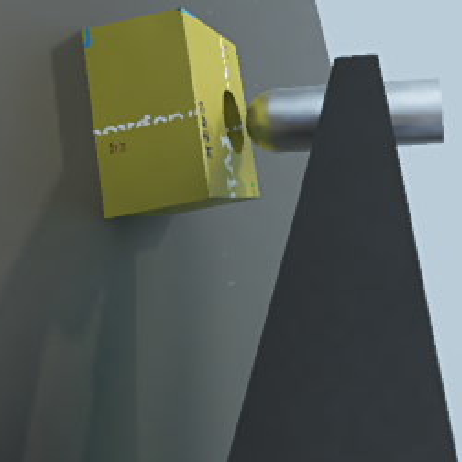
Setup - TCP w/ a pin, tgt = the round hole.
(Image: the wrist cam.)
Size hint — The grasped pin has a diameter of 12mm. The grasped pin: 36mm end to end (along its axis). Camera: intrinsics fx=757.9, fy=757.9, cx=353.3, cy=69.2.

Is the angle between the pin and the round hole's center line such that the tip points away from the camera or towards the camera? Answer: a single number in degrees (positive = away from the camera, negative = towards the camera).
-2.0
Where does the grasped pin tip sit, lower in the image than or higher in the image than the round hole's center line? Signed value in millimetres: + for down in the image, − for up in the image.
1
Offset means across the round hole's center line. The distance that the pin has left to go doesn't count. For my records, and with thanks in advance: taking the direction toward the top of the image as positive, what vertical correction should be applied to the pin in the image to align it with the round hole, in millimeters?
+1 mm
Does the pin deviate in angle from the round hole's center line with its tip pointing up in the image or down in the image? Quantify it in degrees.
7.8° up
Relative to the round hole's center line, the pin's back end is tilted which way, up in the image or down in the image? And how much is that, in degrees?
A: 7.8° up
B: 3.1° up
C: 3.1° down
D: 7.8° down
D
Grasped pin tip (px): (246, 122)
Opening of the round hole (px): (233, 121)
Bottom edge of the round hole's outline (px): (239, 154)
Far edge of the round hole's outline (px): (241, 120)
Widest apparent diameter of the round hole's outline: 66 px
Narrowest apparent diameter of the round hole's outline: 17 px
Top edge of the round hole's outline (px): (226, 89)
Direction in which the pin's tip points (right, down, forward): [-1.00, 0.07, 0.06]
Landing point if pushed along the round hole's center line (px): (235, 125)
